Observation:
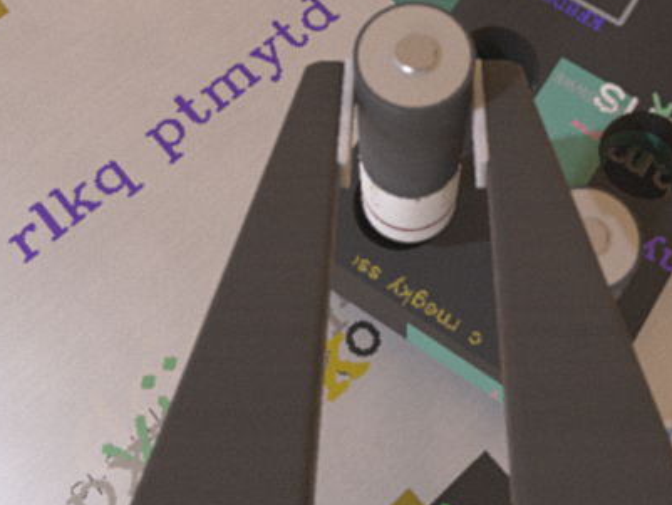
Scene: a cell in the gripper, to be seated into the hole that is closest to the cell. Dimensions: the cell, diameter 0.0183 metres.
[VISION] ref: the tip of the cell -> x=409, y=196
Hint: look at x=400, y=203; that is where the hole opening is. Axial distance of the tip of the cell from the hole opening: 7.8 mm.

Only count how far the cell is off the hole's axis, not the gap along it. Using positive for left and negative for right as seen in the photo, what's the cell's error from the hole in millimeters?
-1.8 mm

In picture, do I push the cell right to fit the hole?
No

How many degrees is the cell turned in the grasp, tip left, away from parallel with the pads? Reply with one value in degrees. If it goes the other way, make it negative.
1

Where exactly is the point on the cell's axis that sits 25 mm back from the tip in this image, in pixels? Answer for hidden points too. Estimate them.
x=410, y=151

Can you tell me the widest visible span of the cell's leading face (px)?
92

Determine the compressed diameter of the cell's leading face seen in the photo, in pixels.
88

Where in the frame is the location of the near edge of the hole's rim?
x=401, y=250

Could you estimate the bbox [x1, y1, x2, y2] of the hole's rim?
[352, 158, 448, 250]

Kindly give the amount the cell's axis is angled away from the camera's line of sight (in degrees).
18

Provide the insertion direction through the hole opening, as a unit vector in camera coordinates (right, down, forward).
[0.00, 0.46, 0.89]

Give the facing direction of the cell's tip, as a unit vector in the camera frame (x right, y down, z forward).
[-0.01, 0.46, 0.89]

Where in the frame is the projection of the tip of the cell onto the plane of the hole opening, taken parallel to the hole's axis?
x=409, y=209

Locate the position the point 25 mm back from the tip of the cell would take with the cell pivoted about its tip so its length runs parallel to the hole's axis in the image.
x=408, y=151
